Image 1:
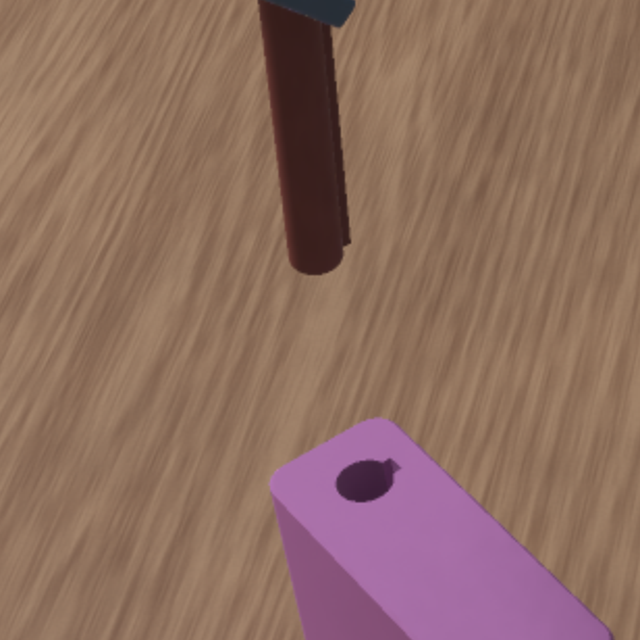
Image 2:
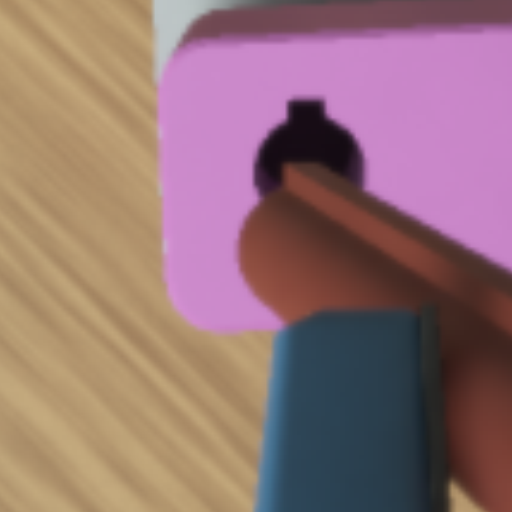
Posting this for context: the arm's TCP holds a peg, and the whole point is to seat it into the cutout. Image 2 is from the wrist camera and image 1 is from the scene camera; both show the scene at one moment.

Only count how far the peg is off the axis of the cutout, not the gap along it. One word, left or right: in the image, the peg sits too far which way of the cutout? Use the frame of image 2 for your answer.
left

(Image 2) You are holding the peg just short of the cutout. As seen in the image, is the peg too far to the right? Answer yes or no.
No

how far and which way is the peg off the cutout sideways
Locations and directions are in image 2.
2 mm left

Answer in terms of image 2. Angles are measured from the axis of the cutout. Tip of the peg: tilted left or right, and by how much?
Left by 10°

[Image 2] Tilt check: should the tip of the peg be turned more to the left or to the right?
right
